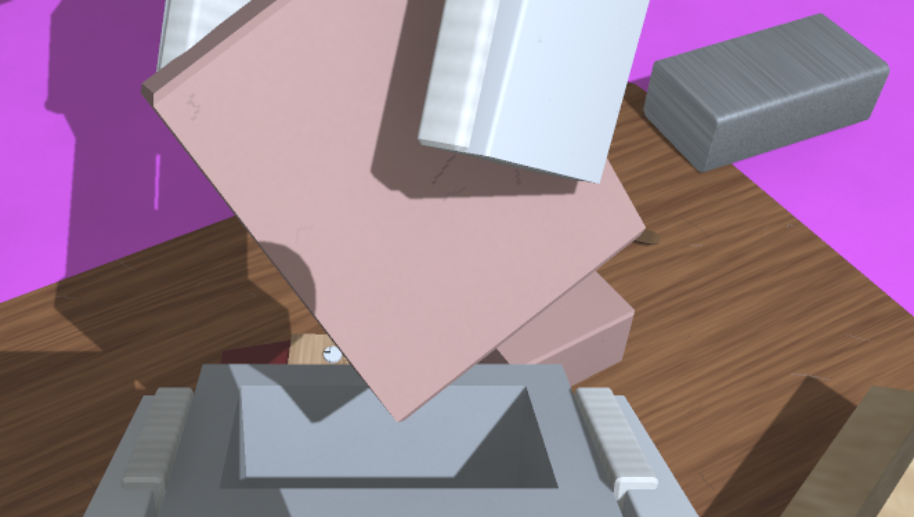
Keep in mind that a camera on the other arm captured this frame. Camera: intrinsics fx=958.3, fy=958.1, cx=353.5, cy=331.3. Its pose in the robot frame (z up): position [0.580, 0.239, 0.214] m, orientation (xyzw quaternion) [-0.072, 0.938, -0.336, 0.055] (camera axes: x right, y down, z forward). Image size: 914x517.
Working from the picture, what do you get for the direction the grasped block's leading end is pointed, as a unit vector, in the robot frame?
[-0.56, 0.22, -0.80]
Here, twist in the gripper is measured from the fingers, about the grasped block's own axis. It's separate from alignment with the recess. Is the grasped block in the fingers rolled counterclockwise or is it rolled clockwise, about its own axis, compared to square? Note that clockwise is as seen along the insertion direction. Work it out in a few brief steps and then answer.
Across its leading end, its midline runs from (380, 392) to (600, 221)
Square in the fingers, that would run from (411, 406) to (560, 218)
So it's rolled about 26° clockwise
=> clockwise
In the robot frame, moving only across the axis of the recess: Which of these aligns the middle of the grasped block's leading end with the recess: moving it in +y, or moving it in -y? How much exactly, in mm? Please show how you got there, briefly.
Move right ≈ -13.3 mm, along [-1.00, -0.08, -0.01]
Move away from the camera ≈ -1.4 mm, along [0.08, -0.91, -0.40]
y: -13.3 × -0.08 + -1.4 × -0.91 = 2.3 mm
=> 2.3 mm +y
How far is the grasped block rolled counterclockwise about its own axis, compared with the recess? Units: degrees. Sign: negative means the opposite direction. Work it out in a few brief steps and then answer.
Across its leading end, its midline runs from (380, 392) to (600, 221)
Matched to the recess, that would run from (373, 373) to (617, 233)
So it's rolled about 18° counterclockwise
=> 18
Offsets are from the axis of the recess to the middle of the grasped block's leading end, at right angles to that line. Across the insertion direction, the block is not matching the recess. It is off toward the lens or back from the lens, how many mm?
Back from the lens, 1.4 mm.
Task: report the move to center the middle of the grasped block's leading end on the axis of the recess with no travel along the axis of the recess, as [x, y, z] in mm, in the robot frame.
[13.1, 2.3, 0.7]
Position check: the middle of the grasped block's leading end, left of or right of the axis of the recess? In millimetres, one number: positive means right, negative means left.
13.3
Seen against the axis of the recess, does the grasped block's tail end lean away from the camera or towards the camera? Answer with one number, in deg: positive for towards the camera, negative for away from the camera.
5
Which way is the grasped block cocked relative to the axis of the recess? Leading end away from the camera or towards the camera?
away
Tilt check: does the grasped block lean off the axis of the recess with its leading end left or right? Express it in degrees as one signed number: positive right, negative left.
33
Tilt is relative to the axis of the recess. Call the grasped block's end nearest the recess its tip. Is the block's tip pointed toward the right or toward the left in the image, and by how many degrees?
Toward the right, 33°
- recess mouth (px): (385, 432)
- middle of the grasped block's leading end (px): (491, 306)
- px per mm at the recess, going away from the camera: 3.9
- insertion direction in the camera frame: [0.00, 0.89, 0.45]
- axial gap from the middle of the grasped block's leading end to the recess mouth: 19.4 mm
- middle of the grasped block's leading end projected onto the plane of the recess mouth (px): (481, 432)
